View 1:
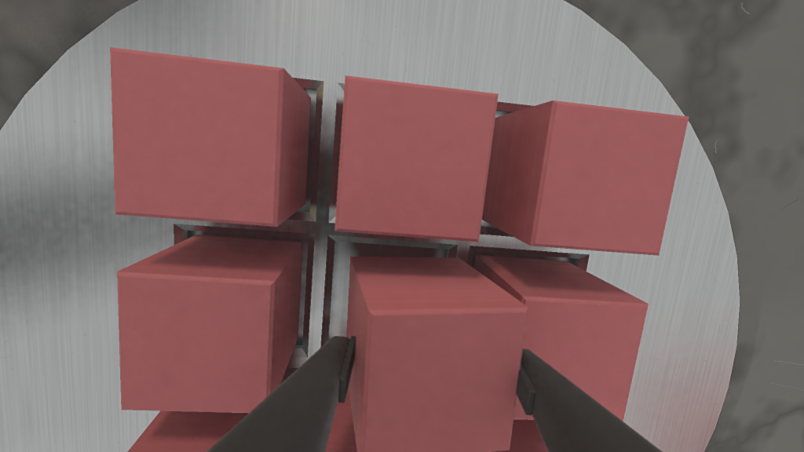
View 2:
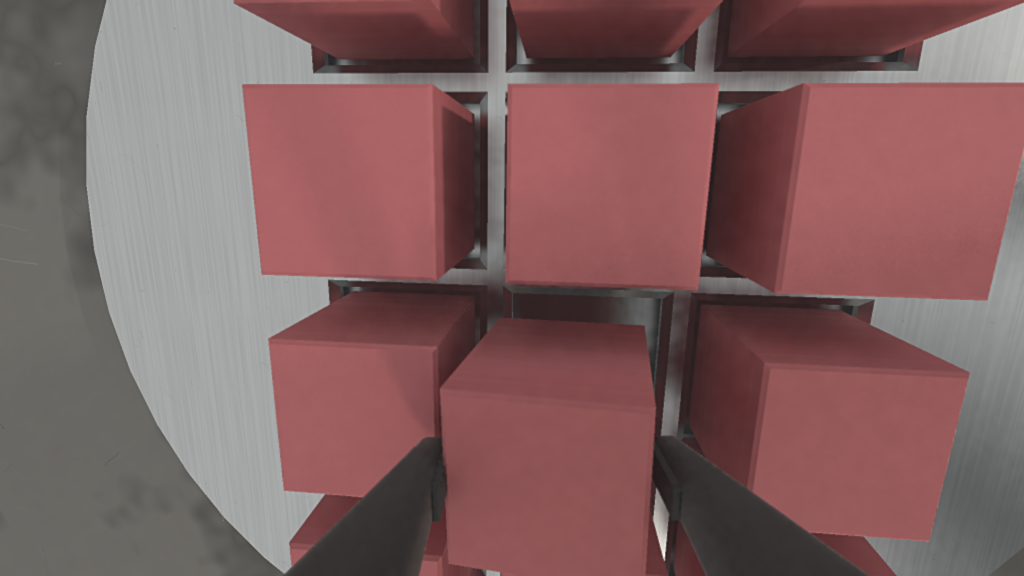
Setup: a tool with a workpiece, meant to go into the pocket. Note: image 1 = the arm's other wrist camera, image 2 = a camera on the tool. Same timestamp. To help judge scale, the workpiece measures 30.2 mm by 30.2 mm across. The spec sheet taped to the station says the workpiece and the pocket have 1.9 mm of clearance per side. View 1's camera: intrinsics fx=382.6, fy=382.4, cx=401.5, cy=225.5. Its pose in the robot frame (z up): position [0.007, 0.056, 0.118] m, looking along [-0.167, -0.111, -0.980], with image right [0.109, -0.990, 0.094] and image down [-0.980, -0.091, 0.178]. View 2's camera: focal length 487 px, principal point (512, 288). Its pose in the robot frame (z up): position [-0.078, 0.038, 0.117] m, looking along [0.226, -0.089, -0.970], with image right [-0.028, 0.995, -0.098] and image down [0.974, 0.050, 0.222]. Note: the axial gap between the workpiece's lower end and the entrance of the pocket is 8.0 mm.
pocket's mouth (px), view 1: (388, 301)
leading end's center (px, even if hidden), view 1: (402, 309)
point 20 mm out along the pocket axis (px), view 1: (392, 331)
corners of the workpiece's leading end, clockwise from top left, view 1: (352, 258), (455, 259), (446, 354), (347, 359)
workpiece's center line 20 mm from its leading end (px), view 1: (420, 342)
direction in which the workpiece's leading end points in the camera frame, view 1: [-0.21, -0.18, 0.96]
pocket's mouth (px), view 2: (583, 368)
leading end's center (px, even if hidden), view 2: (569, 386)
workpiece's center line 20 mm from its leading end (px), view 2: (557, 433)
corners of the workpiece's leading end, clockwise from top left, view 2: (504, 319), (640, 327), (634, 453), (505, 439)
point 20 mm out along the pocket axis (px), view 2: (587, 408)
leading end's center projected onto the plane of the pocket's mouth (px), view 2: (568, 372)
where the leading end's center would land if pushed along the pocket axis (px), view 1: (399, 298)
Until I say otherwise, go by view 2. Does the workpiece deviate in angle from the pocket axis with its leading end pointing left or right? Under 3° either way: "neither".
right
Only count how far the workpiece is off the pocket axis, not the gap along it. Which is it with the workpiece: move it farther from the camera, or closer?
Move it closer to the camera, 0.8 mm.
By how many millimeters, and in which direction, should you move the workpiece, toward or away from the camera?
0.8 mm toward the camera
